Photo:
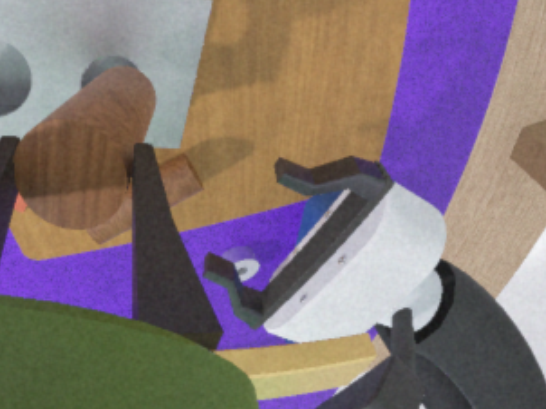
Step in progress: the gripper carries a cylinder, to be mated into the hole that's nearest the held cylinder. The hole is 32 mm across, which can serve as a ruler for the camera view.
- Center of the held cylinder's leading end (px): (122, 99)
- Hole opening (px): (112, 85)
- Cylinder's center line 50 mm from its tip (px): (99, 131)
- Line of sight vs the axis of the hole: 27 degrees
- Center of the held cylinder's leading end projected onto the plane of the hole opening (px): (117, 75)
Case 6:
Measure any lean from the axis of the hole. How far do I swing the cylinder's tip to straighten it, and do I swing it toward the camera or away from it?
18°, toward the camera
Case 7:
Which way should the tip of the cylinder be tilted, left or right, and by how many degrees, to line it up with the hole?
Left, 12 degrees
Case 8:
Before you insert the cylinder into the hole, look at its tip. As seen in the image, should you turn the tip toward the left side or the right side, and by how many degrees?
The left side, 12 degrees
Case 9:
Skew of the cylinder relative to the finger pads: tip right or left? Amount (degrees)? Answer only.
Right, 8 degrees
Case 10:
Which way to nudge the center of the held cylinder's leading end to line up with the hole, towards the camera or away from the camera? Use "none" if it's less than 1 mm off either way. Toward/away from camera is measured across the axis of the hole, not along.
Away
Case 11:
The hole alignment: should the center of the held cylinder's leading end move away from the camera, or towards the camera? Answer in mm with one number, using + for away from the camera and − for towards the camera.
5
